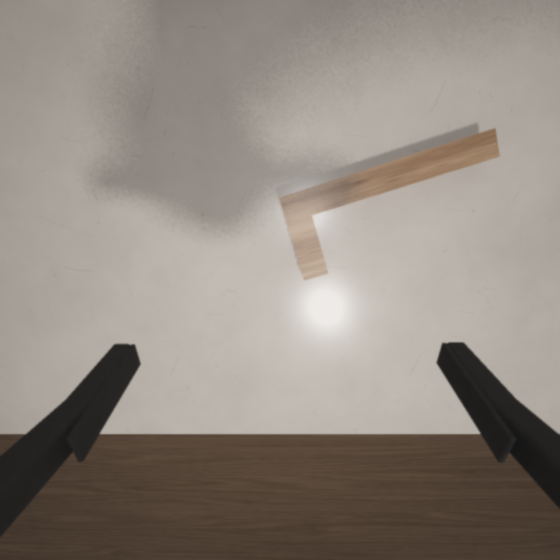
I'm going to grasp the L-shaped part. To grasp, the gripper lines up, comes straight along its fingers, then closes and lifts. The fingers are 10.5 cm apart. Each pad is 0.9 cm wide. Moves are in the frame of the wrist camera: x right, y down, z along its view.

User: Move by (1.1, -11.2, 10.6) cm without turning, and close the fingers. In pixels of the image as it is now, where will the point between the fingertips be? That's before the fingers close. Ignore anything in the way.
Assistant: (299, 156)

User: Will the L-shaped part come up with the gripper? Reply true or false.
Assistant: false

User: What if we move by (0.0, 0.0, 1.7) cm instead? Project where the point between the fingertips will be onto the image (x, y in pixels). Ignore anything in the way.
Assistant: (286, 343)

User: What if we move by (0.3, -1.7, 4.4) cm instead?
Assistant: (290, 297)
